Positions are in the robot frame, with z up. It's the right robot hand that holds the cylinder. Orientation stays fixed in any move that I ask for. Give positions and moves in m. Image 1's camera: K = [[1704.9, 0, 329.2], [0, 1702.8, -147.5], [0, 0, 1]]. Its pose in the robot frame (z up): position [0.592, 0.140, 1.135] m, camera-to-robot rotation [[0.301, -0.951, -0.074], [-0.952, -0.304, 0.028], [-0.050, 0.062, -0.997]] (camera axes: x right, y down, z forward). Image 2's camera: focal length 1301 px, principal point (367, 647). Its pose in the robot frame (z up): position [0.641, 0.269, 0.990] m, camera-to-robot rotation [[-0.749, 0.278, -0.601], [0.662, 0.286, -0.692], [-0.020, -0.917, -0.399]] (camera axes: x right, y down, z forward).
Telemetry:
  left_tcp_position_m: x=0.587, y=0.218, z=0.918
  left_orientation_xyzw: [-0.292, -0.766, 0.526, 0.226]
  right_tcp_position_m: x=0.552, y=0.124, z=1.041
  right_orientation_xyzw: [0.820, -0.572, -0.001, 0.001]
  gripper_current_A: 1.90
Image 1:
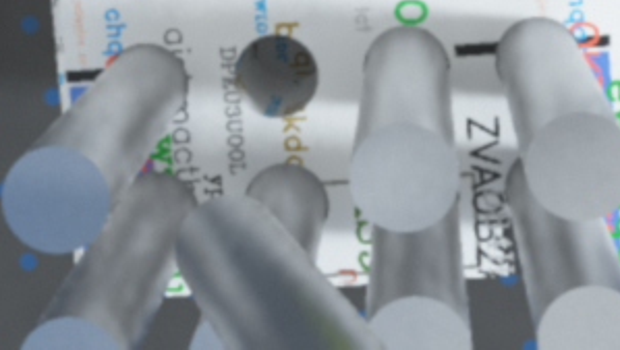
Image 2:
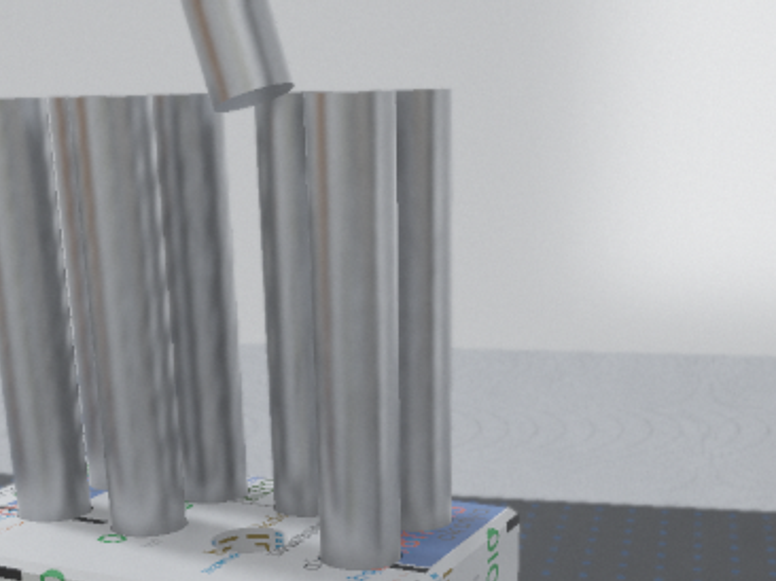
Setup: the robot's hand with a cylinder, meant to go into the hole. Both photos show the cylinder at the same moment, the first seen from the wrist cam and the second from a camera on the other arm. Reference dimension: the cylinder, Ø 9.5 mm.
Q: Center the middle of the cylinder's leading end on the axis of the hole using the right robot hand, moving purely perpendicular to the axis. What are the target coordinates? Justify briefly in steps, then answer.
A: Now at x=0.552, y=0.124, z=1.041
Move by x=0.005, y=0.002, z=0.000
x: 0.552 + 0.005 = 0.557
y: 0.124 + 0.002 = 0.126
z: 1.041 + 0.000 = 1.041
Final answer: x=0.557, y=0.126, z=1.041
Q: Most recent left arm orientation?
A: [-0.292, -0.766, 0.526, 0.226]
